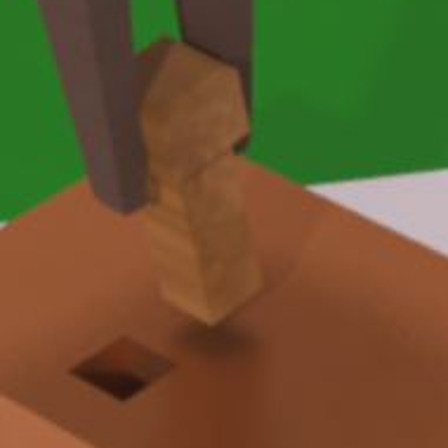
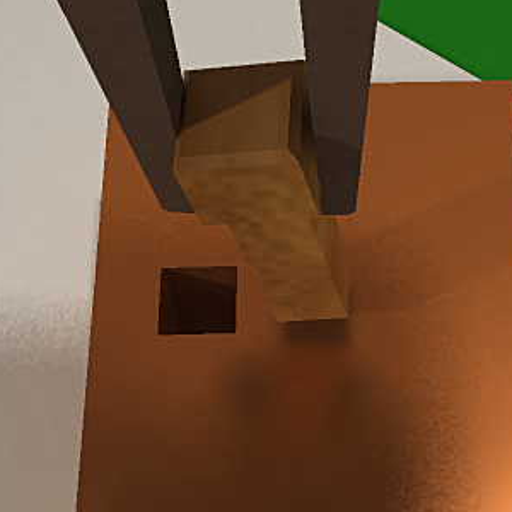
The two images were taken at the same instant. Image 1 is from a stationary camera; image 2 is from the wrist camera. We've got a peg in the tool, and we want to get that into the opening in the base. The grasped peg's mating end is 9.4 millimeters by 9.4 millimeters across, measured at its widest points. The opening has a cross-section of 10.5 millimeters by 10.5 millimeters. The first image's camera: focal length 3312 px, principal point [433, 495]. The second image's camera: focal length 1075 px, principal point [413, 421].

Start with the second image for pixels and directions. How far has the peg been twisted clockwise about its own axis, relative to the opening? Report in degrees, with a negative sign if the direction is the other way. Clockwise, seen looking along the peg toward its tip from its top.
3

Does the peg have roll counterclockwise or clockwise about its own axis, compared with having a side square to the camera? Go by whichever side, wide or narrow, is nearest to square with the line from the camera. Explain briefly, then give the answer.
Across its tip, its midline runs from [280, 291] to [348, 286]
Square to the camera, that would run from [281, 302] to [346, 275]
So it's rolled about 22° clockwise
Answer: clockwise

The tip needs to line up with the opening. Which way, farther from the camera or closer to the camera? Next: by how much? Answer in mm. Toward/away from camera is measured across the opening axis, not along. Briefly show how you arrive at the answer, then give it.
The second image: tip at [314, 288], opening at [198, 300]
The first image: tip at [213, 292], opening at [123, 368]
Let g be the gap along the axis, d the offset away from the second image's camera, and s the offset to the right in the second image
s ≈ 15.5 mm
In the second image it looks -2.9 mm out along the axis: 0.51 g + 0.85 d - 0.09 s = -2.9
In the first image it looks 8.9 mm out along the axis: 0.81 g + 0.35 d + 0.47 s = 8.9
Solving: g = 3.7 mm, d = -4.0 mm
Answer: 4.0 mm farther

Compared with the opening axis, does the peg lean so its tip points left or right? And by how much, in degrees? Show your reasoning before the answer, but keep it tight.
Tip at [314, 288]
30 mm back along its center line: [254, 149]
If it were straight, that would be at [297, 148]
The difference has a component of 41.8 px left
At about 9.28 px/mm, that's 41.8 / 9.28 = 4.5 mm
Its top leans asin(4.5 / 30) = 9° that way, so its tip points right
Answer: 9 degrees right

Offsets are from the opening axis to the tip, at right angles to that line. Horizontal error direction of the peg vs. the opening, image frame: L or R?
R

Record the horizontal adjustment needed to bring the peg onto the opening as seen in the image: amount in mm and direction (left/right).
15.5 mm left

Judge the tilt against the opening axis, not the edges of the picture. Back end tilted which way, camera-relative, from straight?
Away from the camera.

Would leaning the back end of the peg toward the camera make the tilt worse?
No
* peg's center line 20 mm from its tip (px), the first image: [186, 176]
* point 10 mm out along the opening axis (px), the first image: [118, 305]
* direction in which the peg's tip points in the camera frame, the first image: [0.13, 0.70, 0.70]
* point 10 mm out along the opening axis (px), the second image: [185, 261]
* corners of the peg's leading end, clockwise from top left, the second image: [281, 261], [349, 256], [347, 317], [278, 321]
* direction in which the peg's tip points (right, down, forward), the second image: [0.13, 0.39, 0.91]
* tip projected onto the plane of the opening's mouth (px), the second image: [315, 302]
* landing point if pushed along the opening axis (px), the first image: [214, 315]

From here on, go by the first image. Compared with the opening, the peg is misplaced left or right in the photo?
Right

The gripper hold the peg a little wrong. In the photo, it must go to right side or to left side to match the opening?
Left side
